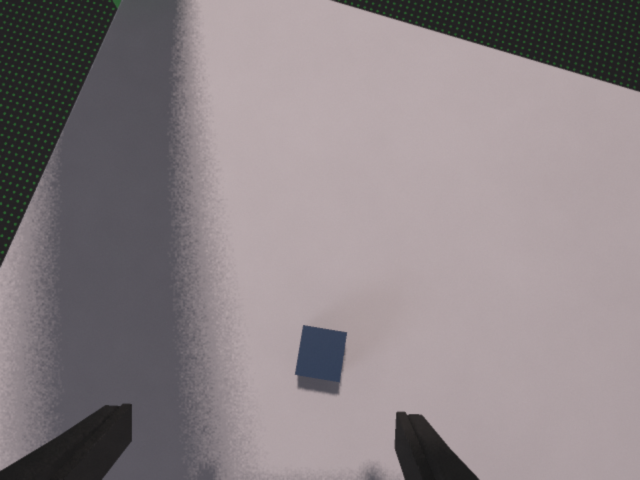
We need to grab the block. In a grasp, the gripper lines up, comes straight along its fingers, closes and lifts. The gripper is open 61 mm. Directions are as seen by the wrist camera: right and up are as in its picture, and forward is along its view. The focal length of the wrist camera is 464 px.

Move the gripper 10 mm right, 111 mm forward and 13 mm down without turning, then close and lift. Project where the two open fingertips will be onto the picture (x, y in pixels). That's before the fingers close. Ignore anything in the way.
[249, 358] and [378, 361]

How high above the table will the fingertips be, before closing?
18 mm

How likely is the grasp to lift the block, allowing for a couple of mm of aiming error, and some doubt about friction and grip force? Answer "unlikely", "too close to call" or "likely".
likely
